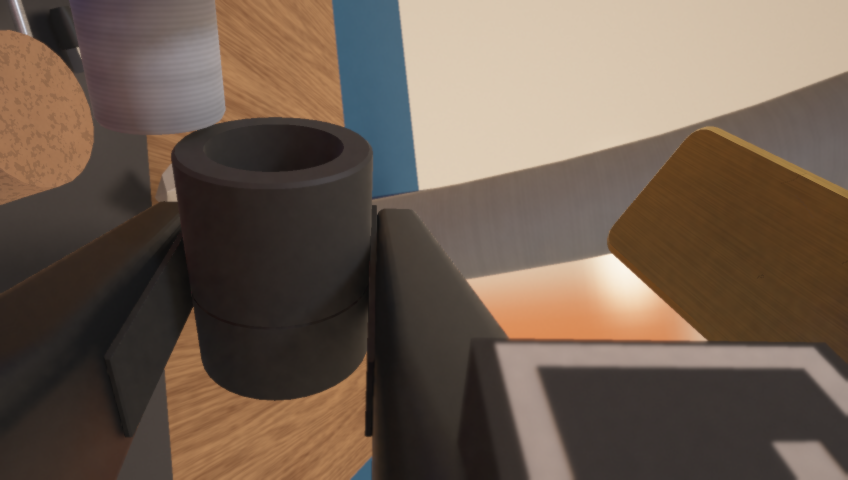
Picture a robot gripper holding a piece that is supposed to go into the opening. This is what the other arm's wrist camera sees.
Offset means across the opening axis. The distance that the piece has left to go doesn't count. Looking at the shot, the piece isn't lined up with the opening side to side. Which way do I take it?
Right
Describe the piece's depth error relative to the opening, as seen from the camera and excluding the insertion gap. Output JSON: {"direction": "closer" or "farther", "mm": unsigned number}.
{"direction": "farther", "mm": 6.8}
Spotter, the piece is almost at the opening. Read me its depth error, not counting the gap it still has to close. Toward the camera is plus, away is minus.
-6.8 mm
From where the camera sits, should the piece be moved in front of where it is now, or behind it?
in front
